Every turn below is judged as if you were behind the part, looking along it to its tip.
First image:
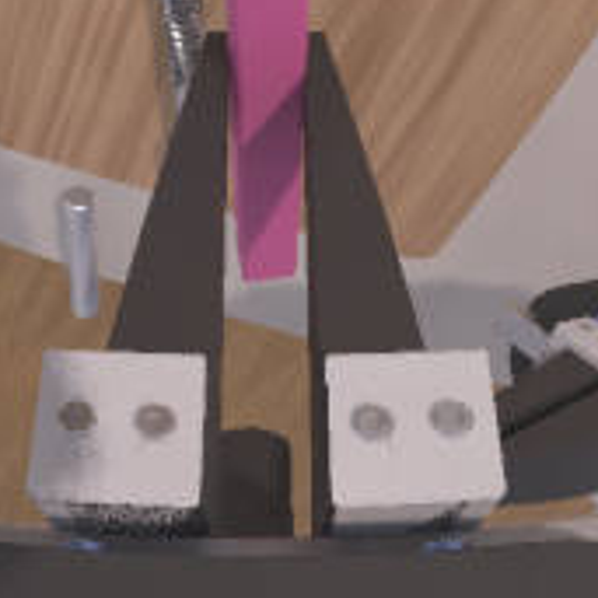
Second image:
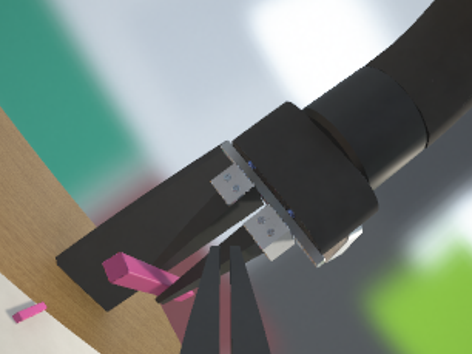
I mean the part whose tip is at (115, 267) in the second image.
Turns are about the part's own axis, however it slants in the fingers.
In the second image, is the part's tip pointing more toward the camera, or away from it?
Toward
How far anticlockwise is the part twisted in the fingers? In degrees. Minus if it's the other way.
9.1
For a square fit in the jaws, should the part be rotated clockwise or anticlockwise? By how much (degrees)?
Clockwise, 9.1°
